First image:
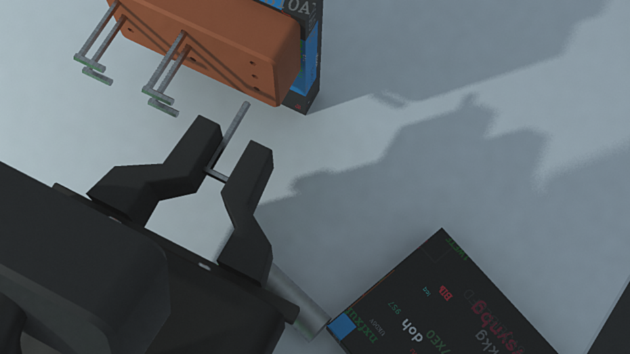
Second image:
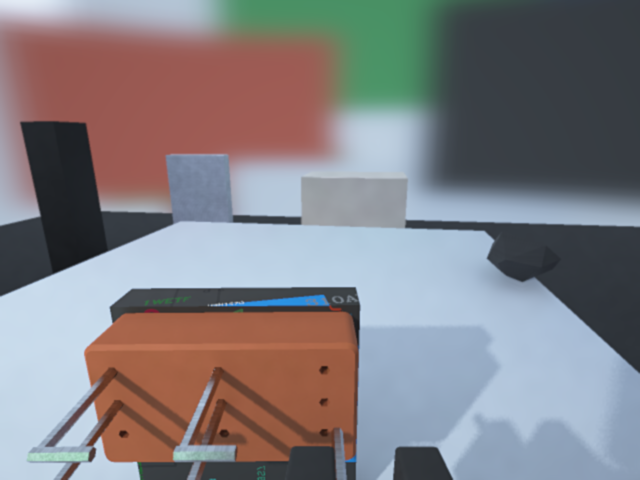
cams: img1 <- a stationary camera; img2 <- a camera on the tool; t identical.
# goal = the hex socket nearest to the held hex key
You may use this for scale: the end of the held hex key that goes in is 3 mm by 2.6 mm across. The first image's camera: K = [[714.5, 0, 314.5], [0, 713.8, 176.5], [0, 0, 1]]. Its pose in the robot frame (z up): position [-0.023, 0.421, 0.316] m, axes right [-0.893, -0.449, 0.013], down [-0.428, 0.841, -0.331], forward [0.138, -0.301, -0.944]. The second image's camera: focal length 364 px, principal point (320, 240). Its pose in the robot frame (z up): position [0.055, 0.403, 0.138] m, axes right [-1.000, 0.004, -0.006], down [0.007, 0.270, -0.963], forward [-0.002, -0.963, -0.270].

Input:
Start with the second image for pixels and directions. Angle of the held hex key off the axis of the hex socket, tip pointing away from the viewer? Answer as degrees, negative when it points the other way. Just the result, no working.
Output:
0
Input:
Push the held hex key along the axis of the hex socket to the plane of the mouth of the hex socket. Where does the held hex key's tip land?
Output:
(334, 400)
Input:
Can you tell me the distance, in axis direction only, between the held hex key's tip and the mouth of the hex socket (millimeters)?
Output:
11.5 mm
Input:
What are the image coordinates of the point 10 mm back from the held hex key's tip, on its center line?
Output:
(338, 464)
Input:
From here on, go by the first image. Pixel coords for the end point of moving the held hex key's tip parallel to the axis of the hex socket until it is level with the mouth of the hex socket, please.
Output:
(261, 79)
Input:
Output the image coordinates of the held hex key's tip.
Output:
(247, 102)
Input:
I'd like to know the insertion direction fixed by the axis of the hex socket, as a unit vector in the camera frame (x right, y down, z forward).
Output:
[0.45, -0.84, 0.30]
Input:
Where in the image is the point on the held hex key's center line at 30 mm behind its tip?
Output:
(209, 168)
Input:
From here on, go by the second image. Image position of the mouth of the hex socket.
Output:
(324, 402)
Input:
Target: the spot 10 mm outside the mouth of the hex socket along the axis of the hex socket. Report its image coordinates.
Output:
(325, 429)
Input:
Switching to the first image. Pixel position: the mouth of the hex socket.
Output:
(255, 76)
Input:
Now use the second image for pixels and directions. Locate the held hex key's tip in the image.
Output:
(336, 431)
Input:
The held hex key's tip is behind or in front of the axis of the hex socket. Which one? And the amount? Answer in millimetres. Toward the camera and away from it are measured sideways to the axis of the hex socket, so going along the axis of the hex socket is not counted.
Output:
In front, 0.6 mm
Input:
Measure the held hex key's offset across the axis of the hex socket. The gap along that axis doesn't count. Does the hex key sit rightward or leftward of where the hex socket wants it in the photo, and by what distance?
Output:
Rightward, 3.0 mm
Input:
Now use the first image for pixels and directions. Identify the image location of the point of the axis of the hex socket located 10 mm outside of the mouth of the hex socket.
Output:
(242, 97)
